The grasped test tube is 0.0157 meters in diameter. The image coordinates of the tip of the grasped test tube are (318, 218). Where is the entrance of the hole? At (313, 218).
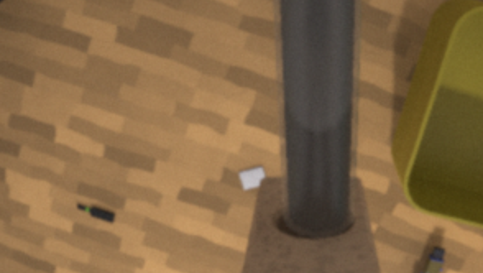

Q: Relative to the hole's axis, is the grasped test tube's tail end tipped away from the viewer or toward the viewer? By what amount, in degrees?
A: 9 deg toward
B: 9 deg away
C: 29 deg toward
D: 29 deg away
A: A
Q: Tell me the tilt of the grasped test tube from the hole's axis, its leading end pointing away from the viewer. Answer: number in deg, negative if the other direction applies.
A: 9
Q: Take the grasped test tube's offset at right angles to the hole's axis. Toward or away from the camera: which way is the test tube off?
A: Toward the camera
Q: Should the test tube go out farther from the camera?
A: Yes
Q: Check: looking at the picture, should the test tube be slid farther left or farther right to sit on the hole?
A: Farther left
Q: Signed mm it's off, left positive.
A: -1 mm
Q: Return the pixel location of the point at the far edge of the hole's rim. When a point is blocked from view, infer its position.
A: (313, 202)
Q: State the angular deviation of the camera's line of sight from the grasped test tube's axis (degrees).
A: 54 deg
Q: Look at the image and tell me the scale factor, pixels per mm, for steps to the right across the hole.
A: 4.4
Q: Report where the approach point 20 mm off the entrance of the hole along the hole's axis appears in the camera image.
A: (313, 135)
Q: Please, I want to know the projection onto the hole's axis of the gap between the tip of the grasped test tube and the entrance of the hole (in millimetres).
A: 1 mm
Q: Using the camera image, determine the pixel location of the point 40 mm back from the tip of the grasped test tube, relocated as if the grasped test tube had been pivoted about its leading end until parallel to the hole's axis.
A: (319, 38)
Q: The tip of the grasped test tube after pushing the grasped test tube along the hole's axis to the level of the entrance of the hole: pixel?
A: (318, 223)
